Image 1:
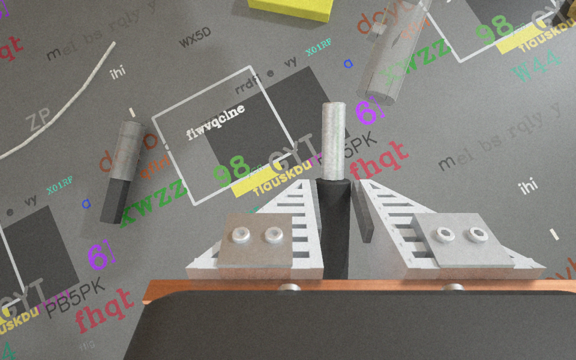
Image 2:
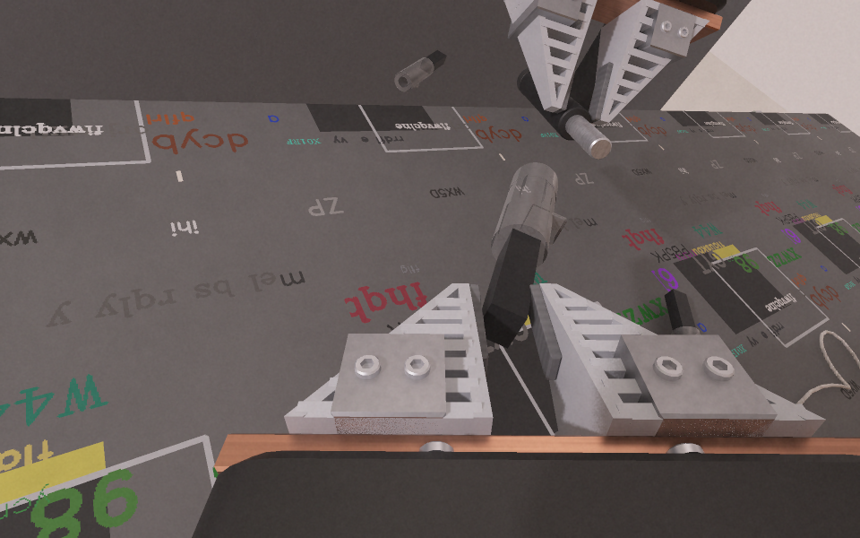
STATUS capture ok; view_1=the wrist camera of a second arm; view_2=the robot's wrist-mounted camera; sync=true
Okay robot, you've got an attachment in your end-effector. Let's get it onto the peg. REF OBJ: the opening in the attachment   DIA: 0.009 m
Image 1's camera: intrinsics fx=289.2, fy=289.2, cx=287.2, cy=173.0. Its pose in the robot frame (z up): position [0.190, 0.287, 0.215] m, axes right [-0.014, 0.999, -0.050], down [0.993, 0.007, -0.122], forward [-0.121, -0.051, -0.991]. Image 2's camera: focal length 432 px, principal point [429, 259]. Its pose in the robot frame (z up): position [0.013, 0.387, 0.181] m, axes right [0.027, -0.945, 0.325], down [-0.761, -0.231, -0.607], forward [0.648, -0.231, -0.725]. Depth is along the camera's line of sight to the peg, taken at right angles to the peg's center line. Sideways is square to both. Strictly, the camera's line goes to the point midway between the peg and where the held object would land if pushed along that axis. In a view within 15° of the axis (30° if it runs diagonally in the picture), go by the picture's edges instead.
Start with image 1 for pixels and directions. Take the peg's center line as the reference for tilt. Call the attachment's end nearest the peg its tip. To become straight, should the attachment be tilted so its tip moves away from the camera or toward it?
It should be tilted so its tip moves away from the camera.
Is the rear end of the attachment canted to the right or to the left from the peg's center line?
Right
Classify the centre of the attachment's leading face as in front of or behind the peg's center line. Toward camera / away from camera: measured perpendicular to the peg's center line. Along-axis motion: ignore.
Behind
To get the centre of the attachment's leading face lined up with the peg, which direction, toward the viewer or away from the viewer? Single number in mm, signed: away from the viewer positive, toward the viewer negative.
-21.8
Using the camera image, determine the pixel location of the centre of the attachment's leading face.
[375, 98]
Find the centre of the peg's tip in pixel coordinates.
[334, 103]
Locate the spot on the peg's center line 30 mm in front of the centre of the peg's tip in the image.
[336, 17]
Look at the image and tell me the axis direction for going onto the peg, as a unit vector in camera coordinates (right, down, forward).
[0.00, 0.99, 0.14]
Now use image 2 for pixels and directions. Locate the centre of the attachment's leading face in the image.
[534, 183]
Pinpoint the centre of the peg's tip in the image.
[601, 149]
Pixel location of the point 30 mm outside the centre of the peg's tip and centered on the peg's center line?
[637, 184]
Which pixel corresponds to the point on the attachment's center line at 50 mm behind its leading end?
[517, 255]
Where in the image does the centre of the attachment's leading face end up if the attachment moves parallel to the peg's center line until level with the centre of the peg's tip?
[532, 179]
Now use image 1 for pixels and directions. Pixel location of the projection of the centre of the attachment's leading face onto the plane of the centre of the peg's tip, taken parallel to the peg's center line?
[374, 106]
